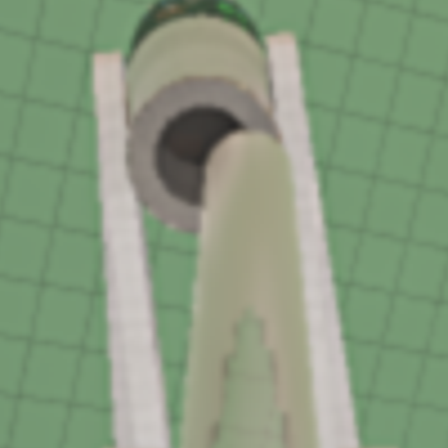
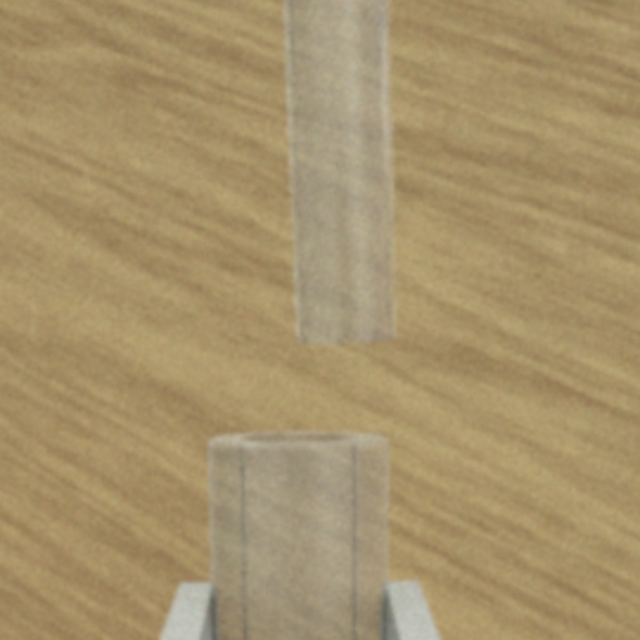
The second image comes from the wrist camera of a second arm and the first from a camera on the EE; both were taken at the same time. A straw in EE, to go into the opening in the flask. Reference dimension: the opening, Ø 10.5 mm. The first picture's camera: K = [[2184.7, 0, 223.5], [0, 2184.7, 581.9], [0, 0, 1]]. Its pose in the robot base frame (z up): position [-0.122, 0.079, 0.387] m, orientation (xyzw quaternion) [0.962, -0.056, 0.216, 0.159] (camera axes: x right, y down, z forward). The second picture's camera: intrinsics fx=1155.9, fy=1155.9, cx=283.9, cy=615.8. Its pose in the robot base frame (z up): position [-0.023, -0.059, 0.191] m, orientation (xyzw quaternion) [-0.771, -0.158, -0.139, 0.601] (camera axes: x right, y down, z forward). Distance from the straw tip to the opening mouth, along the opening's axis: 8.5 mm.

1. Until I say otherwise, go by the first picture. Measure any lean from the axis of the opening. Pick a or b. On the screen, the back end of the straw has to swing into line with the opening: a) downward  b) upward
b

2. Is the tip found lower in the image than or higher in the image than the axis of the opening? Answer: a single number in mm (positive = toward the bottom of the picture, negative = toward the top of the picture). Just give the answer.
1

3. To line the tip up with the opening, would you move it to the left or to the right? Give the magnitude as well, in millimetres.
4 mm left

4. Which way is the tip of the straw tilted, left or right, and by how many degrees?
Right, 1.8 degrees

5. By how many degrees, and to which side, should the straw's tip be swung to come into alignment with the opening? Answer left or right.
1.8 degrees, left
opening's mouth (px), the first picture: [204, 156]
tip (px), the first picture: [249, 175]
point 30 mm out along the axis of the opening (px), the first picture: [208, 203]
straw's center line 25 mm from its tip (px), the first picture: [249, 230]
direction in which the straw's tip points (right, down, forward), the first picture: [0.01, -0.37, 0.93]
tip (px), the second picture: [346, 340]
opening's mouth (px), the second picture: [298, 437]
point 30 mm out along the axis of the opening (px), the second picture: [296, 81]
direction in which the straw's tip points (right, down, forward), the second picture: [0.05, 0.96, 0.27]
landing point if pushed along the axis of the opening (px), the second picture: [346, 438]
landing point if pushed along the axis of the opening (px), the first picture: [247, 162]

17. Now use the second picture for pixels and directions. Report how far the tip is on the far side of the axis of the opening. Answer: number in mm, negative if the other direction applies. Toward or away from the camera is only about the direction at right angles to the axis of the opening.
-1

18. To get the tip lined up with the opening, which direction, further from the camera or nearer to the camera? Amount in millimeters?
1 mm further
